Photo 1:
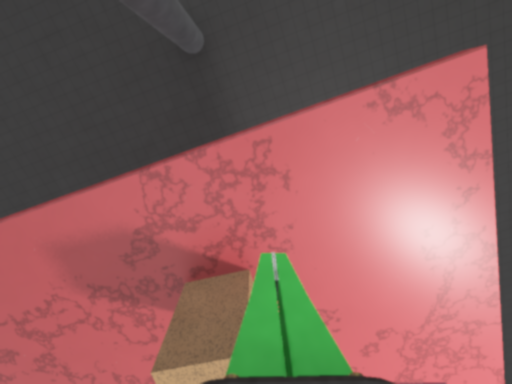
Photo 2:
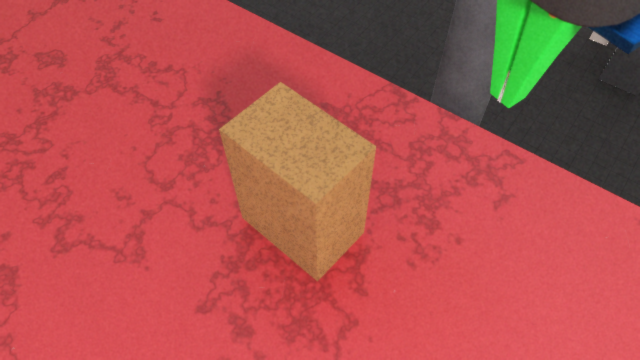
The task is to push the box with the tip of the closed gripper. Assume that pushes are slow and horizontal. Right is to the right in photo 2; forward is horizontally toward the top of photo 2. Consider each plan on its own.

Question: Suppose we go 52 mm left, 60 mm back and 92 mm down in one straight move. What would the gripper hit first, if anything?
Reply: The box

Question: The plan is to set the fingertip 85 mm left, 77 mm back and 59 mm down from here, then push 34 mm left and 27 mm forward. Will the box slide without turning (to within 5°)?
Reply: No

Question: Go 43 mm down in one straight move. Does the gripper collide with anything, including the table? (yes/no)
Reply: no

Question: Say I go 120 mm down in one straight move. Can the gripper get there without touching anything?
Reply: No.
